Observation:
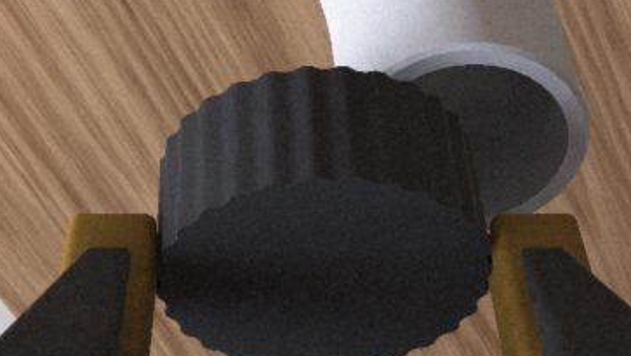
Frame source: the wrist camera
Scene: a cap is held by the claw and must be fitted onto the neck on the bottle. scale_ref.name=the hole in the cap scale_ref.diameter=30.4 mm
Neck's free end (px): (465, 145)
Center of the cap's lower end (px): (316, 171)
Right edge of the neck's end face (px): (586, 131)
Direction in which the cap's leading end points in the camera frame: [-0.03, -0.66, 0.75]
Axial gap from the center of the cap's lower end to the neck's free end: 3.3 mm
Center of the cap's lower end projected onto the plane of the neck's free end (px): (315, 152)
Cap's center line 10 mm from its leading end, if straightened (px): (320, 234)
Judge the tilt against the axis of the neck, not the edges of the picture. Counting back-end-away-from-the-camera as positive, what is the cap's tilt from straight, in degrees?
9.9 degrees
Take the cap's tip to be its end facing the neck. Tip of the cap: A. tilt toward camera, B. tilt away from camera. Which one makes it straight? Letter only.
B
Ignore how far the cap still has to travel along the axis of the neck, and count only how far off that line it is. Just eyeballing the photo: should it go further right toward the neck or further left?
It should go further right.
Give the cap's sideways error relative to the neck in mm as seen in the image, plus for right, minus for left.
-17.5 mm
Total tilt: 9.9 deg
